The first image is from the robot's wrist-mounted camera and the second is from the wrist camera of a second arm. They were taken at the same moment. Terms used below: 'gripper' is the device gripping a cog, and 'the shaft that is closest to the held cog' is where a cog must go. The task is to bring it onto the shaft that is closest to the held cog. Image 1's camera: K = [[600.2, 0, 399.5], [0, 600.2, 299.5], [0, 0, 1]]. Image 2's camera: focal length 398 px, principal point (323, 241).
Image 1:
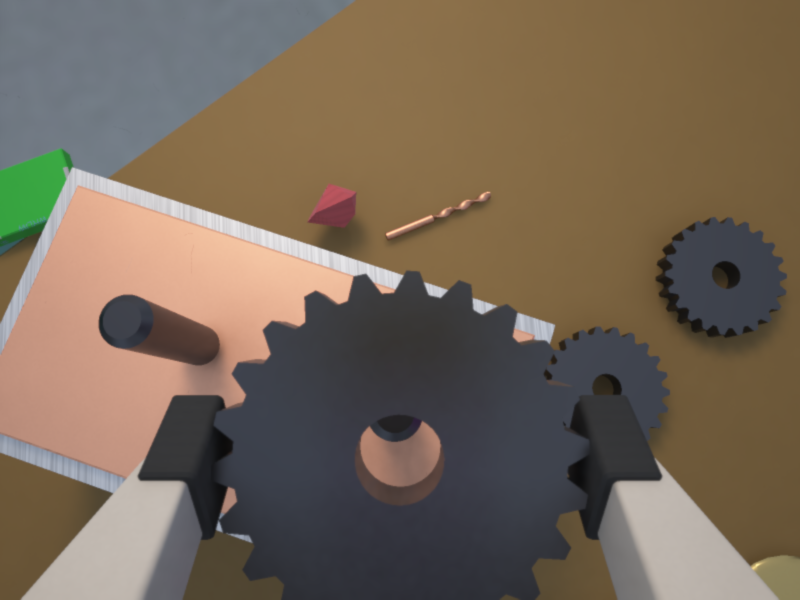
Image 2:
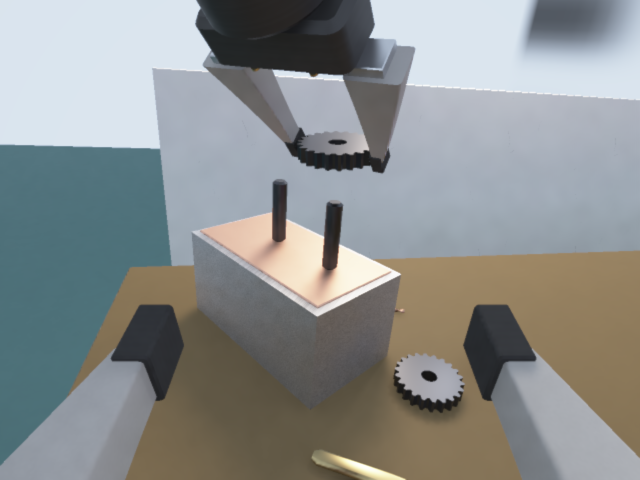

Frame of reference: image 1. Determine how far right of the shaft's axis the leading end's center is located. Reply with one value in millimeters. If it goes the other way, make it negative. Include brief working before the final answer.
Leading end at (400, 445), shaft at (394, 412)
Gap along the axis ≈ 34.5 mm
Pushed straight on, it lands at (400, 436)
Its miss has a component of 5.5 px right
Scale that way ≈ 4.54 px/mm
Offset = 5.5 / 4.54 = 1.2 mm
Answer: +1.2

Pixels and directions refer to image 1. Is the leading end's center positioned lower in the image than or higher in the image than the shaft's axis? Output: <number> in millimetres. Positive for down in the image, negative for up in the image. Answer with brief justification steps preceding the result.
Leading end at (400, 445), shaft at (394, 412)
Gap along the axis ≈ 34.5 mm
Pushed straight on, it lands at (400, 436)
Its miss has a component of 23.9 px down in the image
Scale that way ≈ 4.64 px/mm
Offset = 23.9 / 4.64 = 5.2 mm
Answer: +5.2

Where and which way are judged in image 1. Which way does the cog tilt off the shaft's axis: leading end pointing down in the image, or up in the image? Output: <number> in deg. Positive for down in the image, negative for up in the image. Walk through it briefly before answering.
Leading end at (400, 445)
10 mm back along its center line: (399, 458)
If it were straight, that would be at (400, 449)
The difference has a component of 9.1 px down in the image
At about 7.04 px/mm, that's 9.1 / 7.04 = 1.3 mm
Its rear end leans asin(1.3 / 10) = 7° that way, so its leading end points up in the image
Answer: -7
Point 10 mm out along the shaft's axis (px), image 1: (394, 413)
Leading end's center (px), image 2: (337, 157)
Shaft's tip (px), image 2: (335, 201)
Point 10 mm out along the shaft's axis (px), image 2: (336, 188)
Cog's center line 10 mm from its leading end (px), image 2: (337, 142)
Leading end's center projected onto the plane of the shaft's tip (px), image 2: (333, 203)

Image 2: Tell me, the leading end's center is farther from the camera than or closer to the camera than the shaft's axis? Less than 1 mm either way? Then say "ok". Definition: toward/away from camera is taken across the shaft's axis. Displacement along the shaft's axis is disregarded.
Closer

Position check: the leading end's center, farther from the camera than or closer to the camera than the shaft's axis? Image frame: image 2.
Closer
